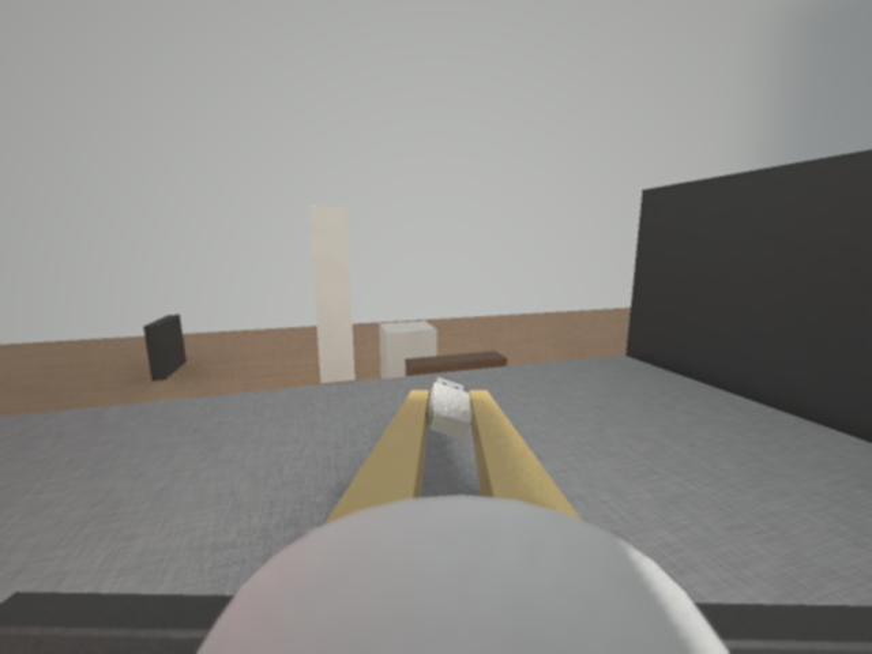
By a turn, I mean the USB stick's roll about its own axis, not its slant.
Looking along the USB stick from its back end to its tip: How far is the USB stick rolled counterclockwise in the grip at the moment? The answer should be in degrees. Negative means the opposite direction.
-18.9
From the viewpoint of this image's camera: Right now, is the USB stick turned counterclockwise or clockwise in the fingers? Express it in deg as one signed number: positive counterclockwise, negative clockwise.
-18.9
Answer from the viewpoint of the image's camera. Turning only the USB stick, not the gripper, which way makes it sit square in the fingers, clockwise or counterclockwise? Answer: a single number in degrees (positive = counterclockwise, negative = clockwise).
18.9
